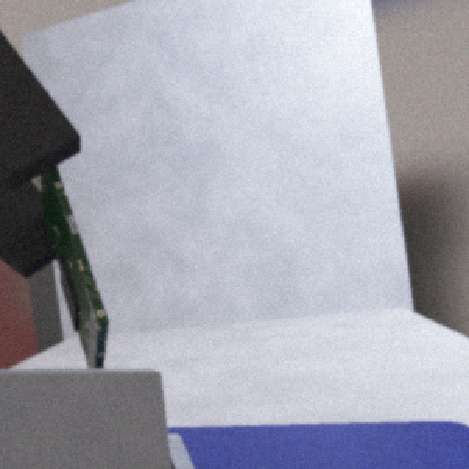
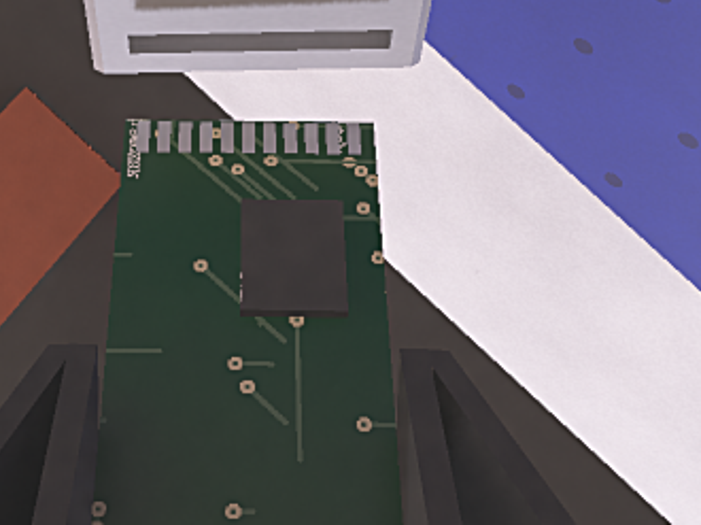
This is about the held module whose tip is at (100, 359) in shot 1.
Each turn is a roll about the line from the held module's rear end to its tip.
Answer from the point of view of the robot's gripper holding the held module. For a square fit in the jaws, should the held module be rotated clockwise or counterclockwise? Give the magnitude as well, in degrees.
0°
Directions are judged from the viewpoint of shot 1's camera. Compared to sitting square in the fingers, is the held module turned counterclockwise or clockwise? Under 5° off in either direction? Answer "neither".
neither
